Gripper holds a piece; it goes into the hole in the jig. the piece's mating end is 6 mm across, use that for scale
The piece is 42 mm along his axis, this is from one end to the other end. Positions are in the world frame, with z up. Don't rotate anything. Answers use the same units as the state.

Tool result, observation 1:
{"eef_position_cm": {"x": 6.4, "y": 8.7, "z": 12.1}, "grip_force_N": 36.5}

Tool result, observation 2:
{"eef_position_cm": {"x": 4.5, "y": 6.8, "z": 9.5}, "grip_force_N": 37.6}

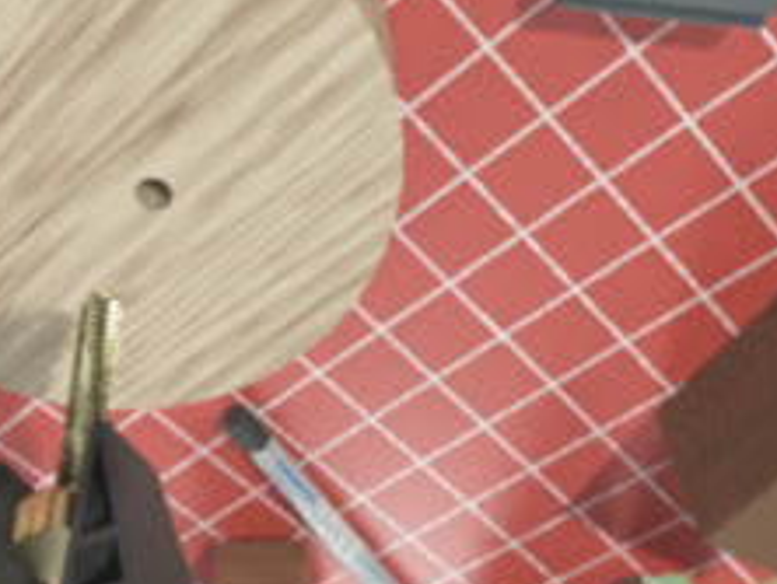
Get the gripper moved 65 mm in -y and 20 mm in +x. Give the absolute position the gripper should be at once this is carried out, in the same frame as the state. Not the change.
{"x": 6.5, "y": 0.3, "z": 9.5}

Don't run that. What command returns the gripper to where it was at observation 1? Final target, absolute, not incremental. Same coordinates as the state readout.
{"x": 6.4, "y": 8.7, "z": 12.1}

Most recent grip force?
37.6 N
